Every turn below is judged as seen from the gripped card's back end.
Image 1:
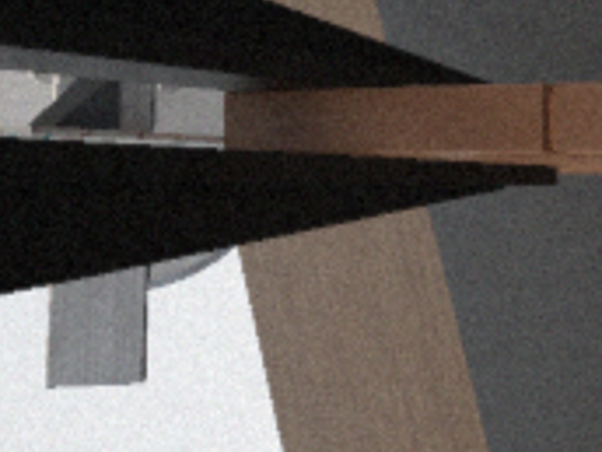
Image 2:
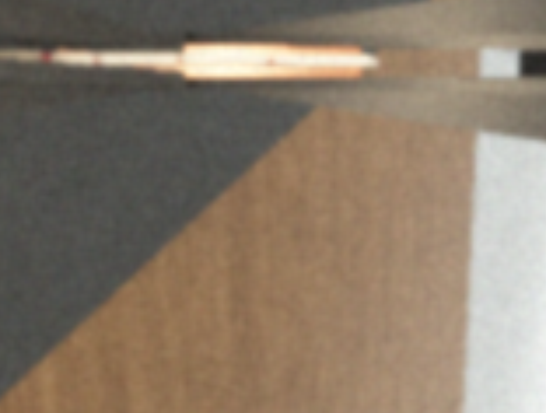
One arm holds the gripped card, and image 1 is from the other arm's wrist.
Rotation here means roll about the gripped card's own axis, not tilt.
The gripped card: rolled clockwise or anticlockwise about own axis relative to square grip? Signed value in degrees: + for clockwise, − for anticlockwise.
0
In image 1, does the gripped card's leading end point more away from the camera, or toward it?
Toward
